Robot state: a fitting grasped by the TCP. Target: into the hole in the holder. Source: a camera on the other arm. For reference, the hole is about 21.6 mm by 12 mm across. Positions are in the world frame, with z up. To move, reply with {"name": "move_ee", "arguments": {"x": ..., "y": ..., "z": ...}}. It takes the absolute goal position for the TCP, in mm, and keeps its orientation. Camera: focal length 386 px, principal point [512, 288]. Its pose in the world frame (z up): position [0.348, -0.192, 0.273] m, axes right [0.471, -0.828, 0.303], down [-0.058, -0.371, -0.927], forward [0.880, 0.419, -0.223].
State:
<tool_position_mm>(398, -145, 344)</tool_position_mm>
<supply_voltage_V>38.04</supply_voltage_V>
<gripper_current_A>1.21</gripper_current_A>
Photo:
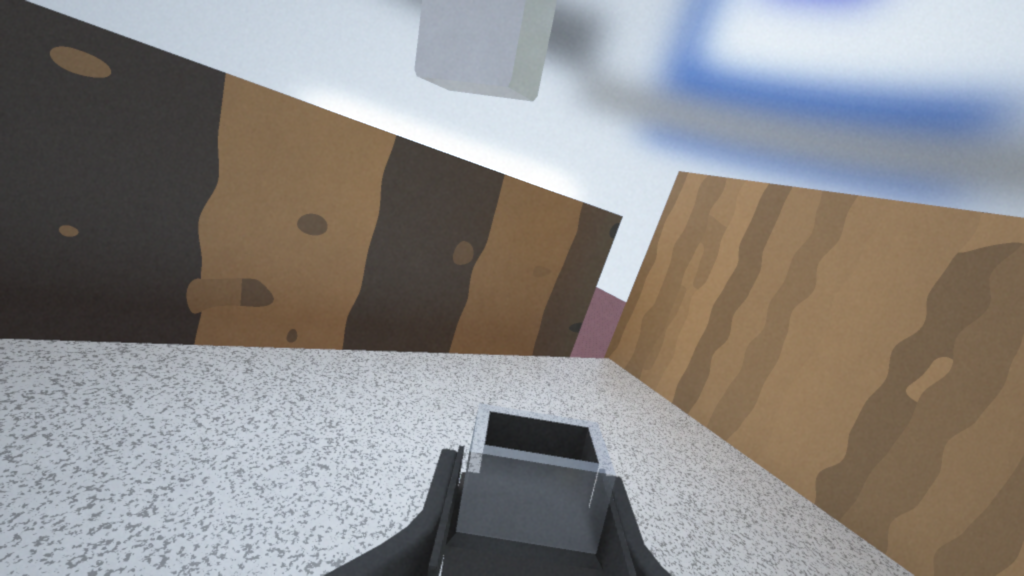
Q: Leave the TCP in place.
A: {"name": "move_ee", "arguments": {"x": 398, "y": -145, "z": 344}}
